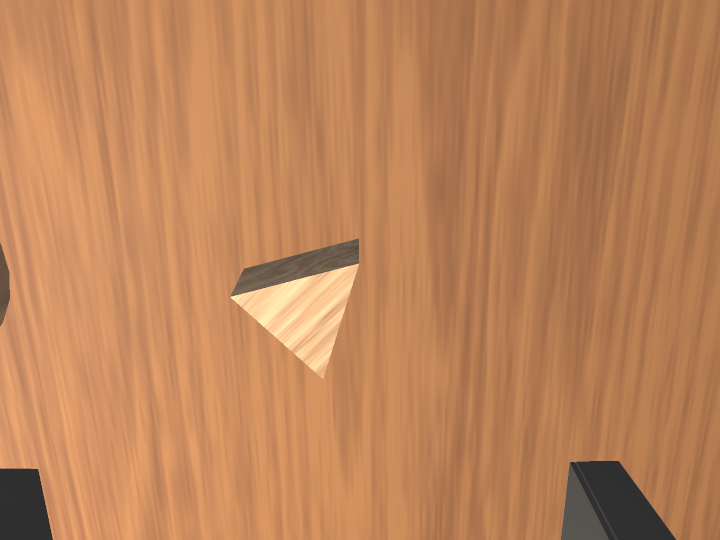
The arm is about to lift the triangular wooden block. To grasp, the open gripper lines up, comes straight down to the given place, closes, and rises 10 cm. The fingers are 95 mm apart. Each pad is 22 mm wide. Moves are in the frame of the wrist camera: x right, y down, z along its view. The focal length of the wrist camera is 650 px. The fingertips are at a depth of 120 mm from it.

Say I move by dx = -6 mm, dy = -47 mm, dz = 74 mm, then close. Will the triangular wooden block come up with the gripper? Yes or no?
Yes
